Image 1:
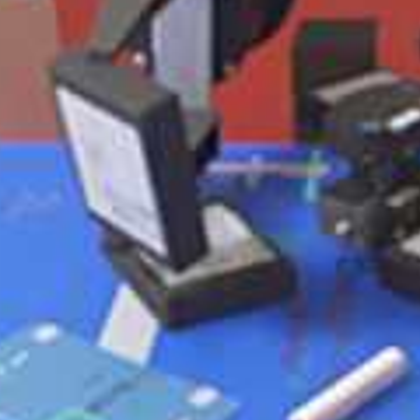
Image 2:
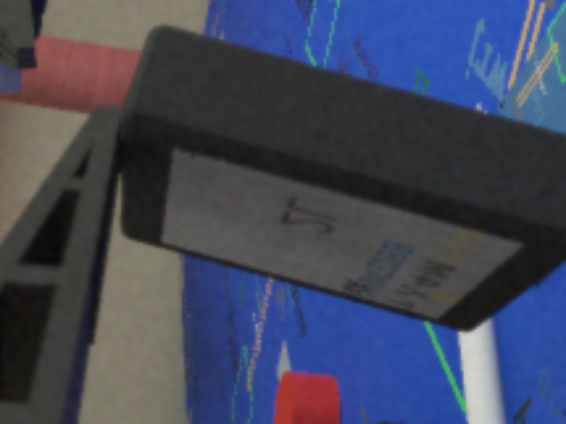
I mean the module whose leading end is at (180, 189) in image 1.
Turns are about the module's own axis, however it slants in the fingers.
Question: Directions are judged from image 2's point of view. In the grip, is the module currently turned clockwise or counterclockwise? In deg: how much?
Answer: Clockwise, 12°
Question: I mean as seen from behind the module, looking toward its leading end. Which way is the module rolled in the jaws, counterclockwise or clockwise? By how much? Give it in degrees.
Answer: Clockwise, 12°
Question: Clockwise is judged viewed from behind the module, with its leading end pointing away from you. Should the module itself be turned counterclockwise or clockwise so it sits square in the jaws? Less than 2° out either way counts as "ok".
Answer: Counterclockwise
